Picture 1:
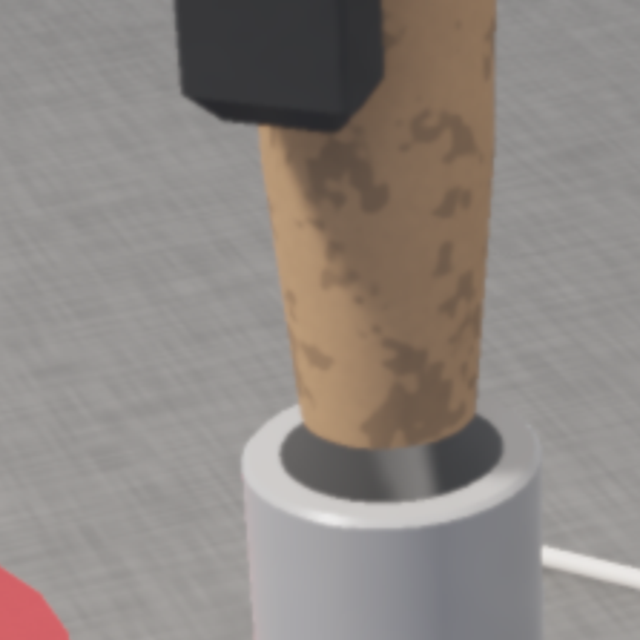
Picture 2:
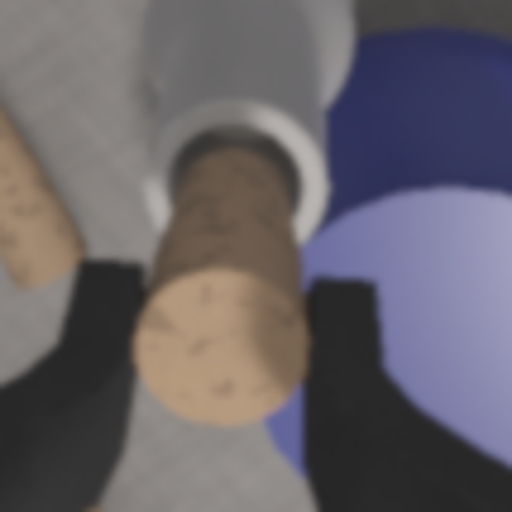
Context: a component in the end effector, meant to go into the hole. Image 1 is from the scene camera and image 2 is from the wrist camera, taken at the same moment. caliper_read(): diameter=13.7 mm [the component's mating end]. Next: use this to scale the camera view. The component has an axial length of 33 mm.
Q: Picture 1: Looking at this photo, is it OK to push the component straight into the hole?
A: Yes. It's lined up and straight, so push it straight in.
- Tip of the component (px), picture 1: x=388, y=407
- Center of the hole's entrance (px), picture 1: x=391, y=449
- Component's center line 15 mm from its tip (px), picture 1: x=378, y=177
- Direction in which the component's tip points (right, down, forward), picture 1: [0.04, 0.80, 0.60]
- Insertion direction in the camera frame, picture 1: [0.04, 0.80, 0.60]
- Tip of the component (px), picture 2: x=233, y=200
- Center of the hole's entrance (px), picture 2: x=234, y=188
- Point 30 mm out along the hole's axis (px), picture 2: x=223, y=319
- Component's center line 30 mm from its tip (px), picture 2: x=223, y=334
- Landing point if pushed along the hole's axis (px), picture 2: x=234, y=189
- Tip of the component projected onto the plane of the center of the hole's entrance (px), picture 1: x=390, y=449
